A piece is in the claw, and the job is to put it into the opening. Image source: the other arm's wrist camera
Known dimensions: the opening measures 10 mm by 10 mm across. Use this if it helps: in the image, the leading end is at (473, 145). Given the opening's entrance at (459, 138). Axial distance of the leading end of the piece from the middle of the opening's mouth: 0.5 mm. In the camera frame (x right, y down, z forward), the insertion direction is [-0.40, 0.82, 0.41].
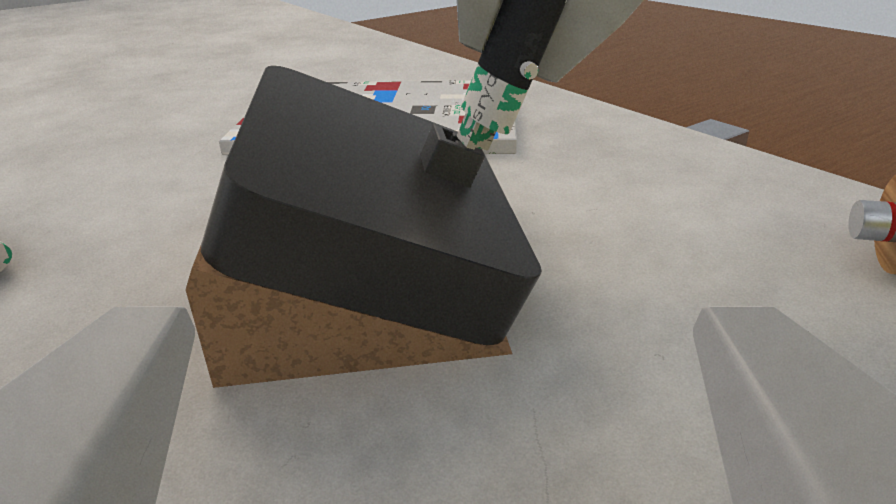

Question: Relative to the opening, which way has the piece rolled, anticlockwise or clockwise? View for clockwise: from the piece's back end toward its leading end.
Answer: Anticlockwise
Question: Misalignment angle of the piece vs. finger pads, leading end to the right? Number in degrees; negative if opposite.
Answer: 0
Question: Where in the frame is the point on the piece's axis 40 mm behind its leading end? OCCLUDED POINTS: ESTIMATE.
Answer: (524, 22)
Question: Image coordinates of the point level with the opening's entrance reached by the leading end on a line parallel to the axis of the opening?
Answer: (473, 146)
